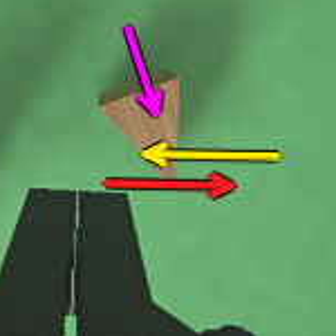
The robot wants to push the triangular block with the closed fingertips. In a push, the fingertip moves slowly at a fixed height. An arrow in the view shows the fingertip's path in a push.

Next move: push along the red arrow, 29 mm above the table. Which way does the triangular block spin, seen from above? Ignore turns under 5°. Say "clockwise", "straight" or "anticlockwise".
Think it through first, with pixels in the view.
The push goes from [107, 183] to [230, 185].
In the view, it goes mostly right.
The center of mass is at [147, 117]. Projected to the push's height, it's at [150, 122].
The push's line passes below the center of mass.
Pushing right, below the center of mass, turns it counterclockwise.
Answer: anticlockwise
